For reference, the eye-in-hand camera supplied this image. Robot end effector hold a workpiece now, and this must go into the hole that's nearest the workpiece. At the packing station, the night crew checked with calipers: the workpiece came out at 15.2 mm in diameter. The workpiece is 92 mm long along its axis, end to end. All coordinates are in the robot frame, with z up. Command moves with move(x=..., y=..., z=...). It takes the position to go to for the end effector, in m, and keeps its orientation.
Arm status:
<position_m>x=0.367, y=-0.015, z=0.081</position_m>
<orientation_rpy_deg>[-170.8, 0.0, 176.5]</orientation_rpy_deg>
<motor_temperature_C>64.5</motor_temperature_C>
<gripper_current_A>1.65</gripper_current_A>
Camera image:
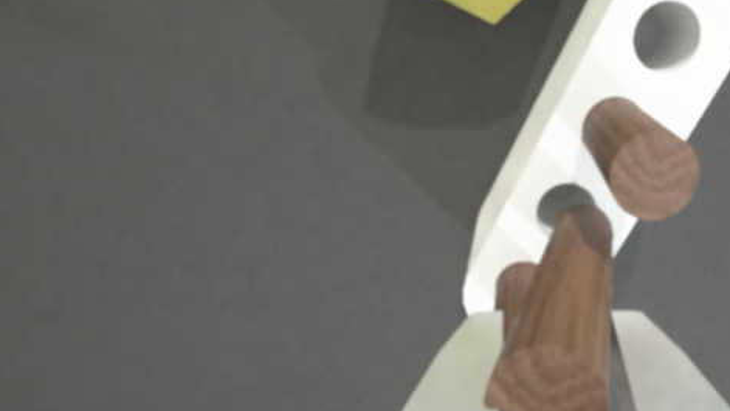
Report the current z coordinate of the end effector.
0.081
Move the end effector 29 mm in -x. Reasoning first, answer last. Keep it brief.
Now at x=0.367, y=-0.015, z=0.081
Move by x=-0.029, y=0.000, z=0.000
x: 0.367 - 0.029 = 0.338
y: -0.015 + 0.000 = -0.015
z: 0.081 + 0.000 = 0.081
=> move(x=0.338, y=-0.015, z=0.081)
